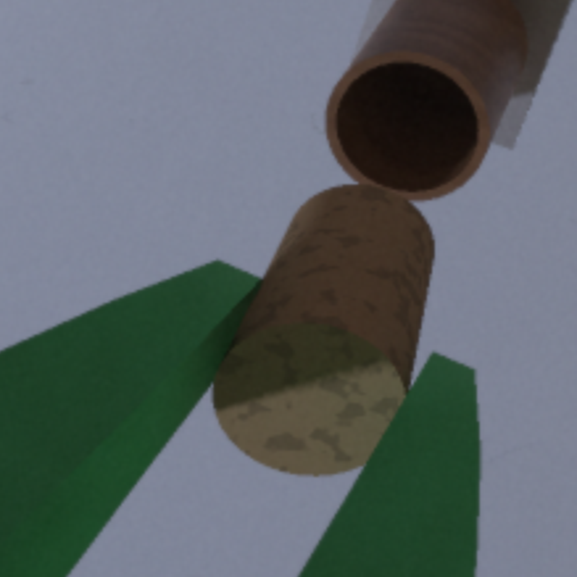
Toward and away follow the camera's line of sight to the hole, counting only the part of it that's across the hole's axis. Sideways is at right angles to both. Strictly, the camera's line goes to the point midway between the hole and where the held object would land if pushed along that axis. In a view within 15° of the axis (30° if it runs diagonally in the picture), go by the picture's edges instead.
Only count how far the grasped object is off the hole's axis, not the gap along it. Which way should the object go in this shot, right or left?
It should go left.

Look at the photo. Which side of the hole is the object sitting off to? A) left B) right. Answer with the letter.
B

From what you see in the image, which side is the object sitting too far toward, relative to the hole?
The right

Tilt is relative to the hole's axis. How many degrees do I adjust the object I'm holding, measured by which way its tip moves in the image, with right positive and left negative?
6°

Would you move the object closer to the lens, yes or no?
Yes

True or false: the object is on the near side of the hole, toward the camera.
False

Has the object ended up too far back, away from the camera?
Yes

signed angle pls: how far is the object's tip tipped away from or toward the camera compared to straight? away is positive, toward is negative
-3°
